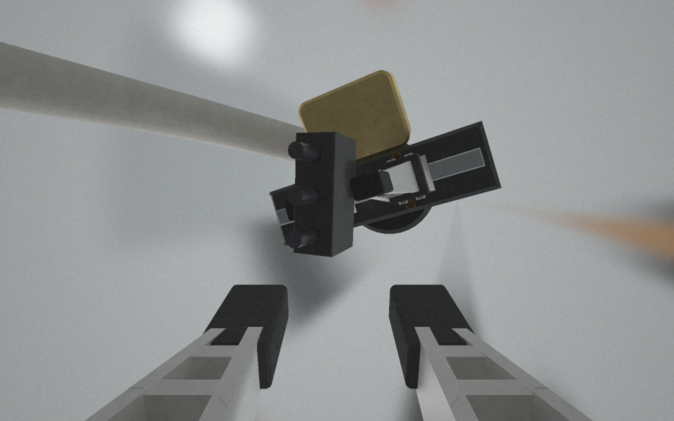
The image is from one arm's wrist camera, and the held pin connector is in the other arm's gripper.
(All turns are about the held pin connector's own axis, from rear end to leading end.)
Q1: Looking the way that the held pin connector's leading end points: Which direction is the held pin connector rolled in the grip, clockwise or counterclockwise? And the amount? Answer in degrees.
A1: Counterclockwise, 19°
